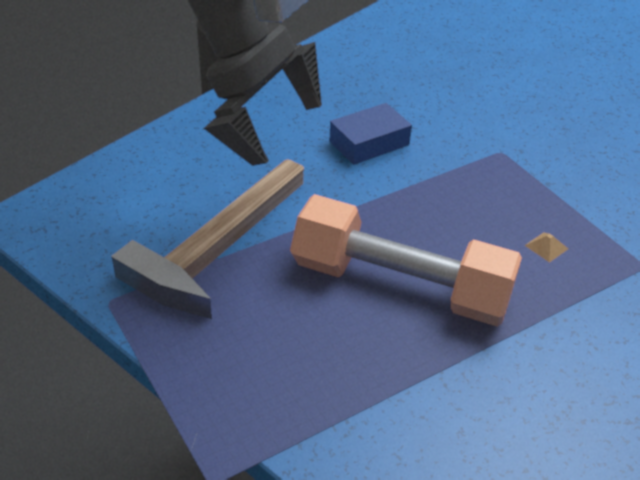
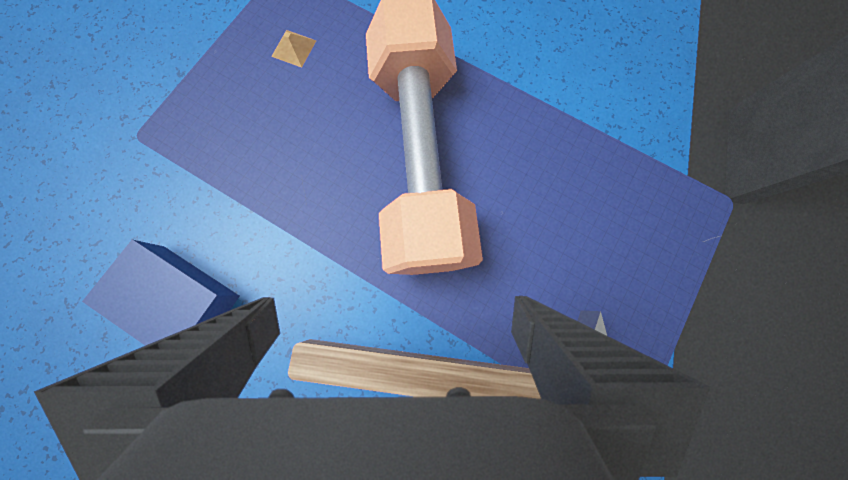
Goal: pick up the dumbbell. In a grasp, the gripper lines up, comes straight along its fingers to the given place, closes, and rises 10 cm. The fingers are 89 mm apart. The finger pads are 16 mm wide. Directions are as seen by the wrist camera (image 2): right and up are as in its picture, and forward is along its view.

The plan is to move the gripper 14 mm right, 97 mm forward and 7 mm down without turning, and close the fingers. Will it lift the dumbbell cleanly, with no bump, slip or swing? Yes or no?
No

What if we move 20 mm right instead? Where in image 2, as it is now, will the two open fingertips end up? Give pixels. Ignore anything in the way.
[331, 315] and [565, 314]

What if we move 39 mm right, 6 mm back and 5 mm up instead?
[377, 305] and [625, 304]

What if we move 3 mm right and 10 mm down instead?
[285, 343] and [520, 341]

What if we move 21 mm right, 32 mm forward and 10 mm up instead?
[353, 277] and [536, 276]

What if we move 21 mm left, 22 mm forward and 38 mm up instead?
[254, 218] and [451, 218]

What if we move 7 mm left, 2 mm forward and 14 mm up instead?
[262, 277] and [492, 276]

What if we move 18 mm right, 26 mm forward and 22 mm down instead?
[344, 349] and [536, 348]

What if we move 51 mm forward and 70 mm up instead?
[322, 163] and [485, 163]
